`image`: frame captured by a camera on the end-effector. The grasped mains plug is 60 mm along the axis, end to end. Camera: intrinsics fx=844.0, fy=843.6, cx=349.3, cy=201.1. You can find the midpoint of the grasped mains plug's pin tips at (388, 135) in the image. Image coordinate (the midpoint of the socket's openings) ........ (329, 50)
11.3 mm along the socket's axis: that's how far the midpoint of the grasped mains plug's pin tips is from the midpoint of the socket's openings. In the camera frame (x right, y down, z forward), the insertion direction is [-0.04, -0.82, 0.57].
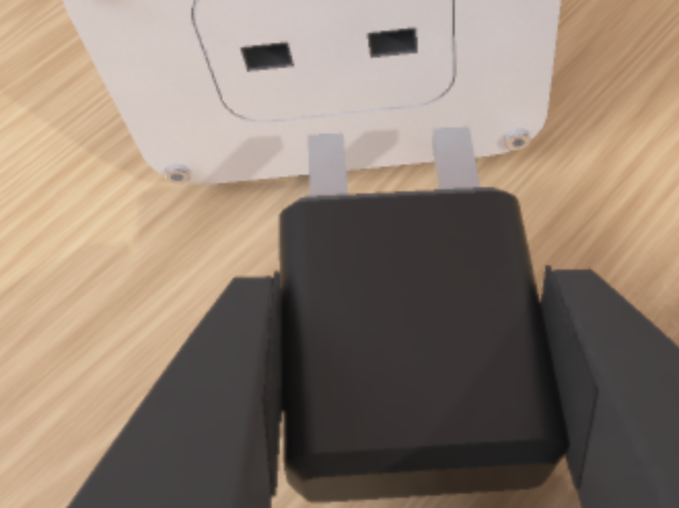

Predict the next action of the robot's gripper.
Twist the grasped mains plug 7° counterclockwise, as seen from its back end. Shift the grasped mains plug 9.2 mm left and 10.7 mm closer to the camera. Then slide it straight in.
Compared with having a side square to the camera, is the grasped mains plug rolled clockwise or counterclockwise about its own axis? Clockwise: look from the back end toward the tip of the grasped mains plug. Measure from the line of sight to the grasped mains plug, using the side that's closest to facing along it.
Clockwise
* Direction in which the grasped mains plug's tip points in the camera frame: [-0.06, -0.83, 0.55]
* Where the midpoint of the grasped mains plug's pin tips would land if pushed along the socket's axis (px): (384, 88)
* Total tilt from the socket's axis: 2°
